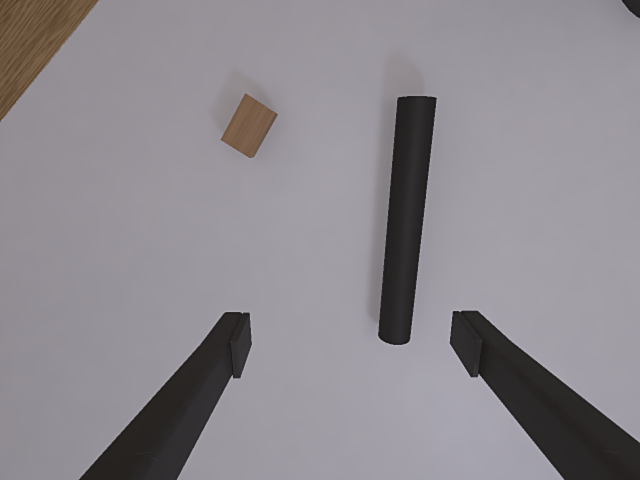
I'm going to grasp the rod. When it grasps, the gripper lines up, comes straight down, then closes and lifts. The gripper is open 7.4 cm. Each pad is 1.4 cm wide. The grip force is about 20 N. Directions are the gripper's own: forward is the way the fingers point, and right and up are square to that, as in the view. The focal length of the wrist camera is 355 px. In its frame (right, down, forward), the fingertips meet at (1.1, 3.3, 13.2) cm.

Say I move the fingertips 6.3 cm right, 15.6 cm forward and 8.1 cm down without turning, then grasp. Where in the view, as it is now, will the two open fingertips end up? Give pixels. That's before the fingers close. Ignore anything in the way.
(366, 318) and (452, 318)

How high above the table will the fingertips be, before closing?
1.3 cm

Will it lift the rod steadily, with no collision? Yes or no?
Yes
